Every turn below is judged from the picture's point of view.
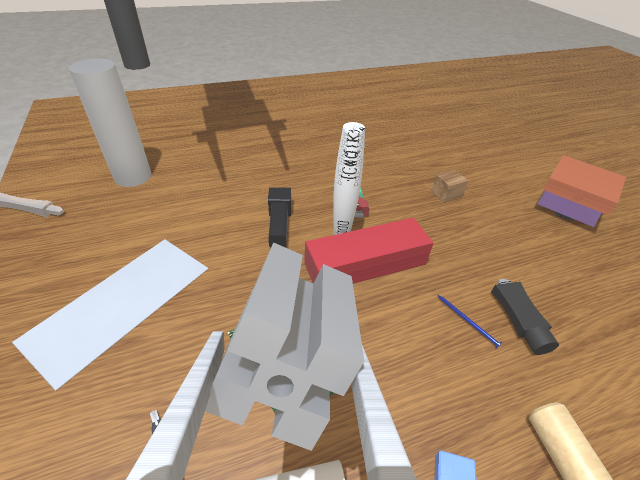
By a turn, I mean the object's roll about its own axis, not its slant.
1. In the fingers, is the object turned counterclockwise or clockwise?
Clockwise
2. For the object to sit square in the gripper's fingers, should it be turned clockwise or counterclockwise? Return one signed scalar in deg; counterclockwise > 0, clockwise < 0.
21
